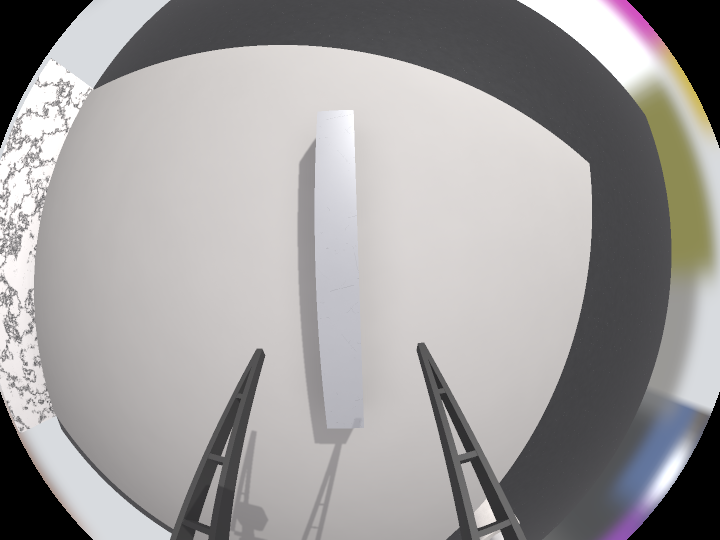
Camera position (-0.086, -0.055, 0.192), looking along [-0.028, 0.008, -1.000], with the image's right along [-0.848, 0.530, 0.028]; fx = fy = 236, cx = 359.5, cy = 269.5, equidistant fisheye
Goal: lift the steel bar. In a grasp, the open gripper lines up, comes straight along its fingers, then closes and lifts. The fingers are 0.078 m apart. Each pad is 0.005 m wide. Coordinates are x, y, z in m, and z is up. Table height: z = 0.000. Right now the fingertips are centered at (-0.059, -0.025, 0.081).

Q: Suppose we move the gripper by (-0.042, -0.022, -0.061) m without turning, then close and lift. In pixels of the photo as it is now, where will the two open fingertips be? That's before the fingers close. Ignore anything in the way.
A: (322, 272) and (426, 267)

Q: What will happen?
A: A finger hits the steel bar on the way in.

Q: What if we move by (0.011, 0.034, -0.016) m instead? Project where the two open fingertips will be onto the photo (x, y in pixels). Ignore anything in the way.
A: (292, 397) and (420, 391)

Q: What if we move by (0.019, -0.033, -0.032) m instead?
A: (233, 306) and (349, 303)
